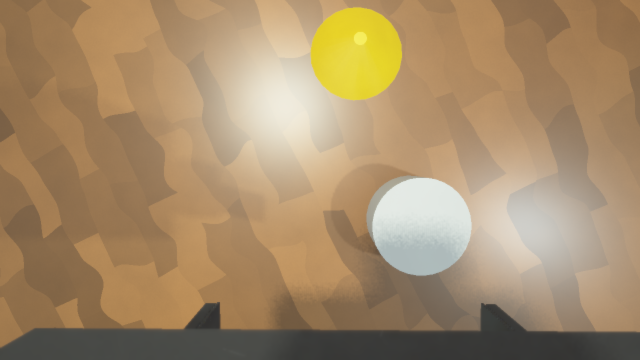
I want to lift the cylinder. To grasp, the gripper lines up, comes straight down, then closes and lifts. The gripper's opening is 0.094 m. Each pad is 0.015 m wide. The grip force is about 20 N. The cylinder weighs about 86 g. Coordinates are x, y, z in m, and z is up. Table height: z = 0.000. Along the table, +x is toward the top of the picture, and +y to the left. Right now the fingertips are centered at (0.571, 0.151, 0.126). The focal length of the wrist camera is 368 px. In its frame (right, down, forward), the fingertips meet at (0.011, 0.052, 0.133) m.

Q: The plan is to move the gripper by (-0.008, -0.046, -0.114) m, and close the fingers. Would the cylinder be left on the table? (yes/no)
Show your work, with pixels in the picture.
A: Open fingertips: (337, 260) and (478, 260)
Their height above the table: 0.013 m
Way in: clear.
The fingers overlap it by 0.021 m from their tips.
They meet a corner or a slope.
That's too steep for friction to hold.
Answer: yes

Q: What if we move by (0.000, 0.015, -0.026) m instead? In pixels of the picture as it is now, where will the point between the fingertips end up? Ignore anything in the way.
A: (311, 295)

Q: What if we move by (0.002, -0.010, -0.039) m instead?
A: (366, 281)

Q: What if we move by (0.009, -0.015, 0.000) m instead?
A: (390, 298)

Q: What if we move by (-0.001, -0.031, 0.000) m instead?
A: (435, 325)

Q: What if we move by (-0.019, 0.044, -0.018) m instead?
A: (241, 347)

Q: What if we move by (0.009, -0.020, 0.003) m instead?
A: (407, 300)

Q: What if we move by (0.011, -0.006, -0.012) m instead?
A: (362, 282)
